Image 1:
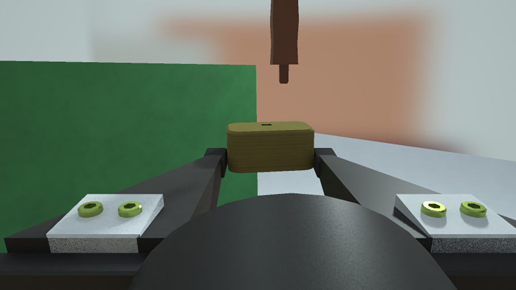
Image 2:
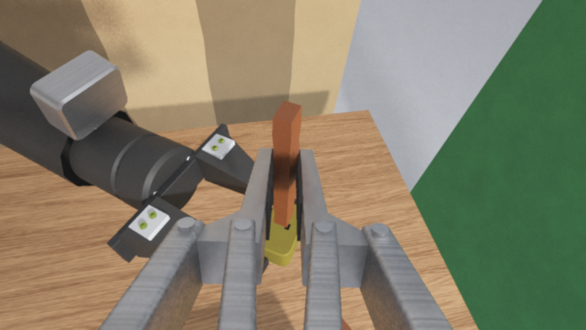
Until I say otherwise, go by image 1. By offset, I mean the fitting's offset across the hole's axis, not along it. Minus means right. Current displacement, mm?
-7.0 mm
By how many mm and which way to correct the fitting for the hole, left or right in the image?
7.0 mm left
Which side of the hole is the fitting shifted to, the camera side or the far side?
The far side, 1.5 mm.
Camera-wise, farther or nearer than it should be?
Farther
